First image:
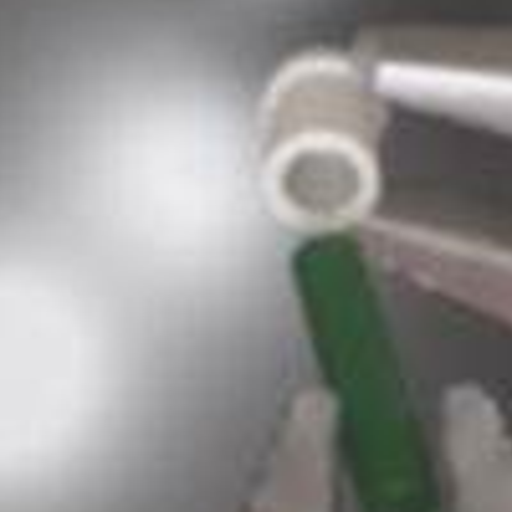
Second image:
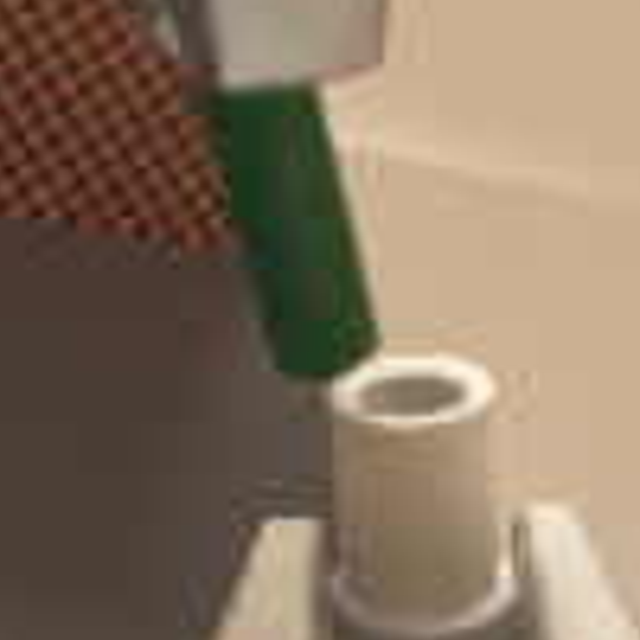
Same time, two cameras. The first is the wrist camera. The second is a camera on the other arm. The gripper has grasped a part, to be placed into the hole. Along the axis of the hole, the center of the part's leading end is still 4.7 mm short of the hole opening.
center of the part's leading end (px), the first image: [323, 252]
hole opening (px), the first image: [320, 183]
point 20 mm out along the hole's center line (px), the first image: [317, 269]
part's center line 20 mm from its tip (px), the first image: [360, 371]
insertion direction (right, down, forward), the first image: [-0.01, -0.53, 0.85]
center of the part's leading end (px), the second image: [329, 355]
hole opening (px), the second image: [411, 389]
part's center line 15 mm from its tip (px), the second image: [289, 210]
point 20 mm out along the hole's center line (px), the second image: [398, 165]
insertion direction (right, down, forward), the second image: [0.06, 0.93, 0.37]
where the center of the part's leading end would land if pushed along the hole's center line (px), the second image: [333, 406]
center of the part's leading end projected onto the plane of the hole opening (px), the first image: [323, 232]

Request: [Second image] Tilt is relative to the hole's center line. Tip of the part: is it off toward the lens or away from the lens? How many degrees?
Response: Away from the lens, 16°

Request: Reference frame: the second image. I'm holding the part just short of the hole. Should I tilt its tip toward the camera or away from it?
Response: Toward the camera.

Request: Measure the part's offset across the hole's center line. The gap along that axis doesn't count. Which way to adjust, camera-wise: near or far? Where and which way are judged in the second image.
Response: Far.

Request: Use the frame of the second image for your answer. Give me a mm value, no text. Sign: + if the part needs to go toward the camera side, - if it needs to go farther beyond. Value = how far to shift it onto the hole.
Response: -2.4

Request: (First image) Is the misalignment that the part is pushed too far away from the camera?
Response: Yes

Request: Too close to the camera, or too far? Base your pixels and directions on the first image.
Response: Too far.
